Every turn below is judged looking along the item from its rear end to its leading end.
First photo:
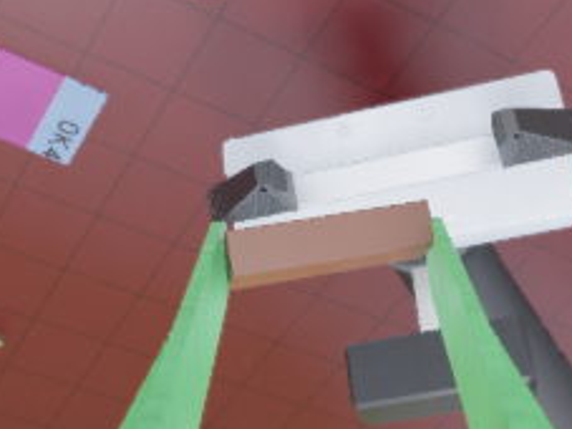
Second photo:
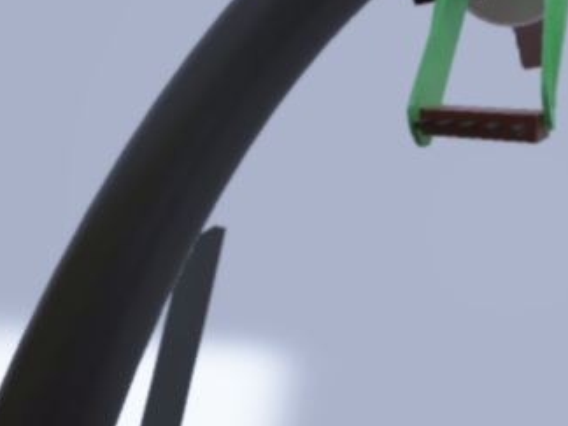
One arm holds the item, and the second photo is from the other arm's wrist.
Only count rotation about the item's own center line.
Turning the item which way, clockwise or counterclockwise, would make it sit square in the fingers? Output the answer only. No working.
Clockwise
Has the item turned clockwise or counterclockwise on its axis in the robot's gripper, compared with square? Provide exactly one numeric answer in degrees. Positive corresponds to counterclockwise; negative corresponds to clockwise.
10
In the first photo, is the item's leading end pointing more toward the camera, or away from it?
Away
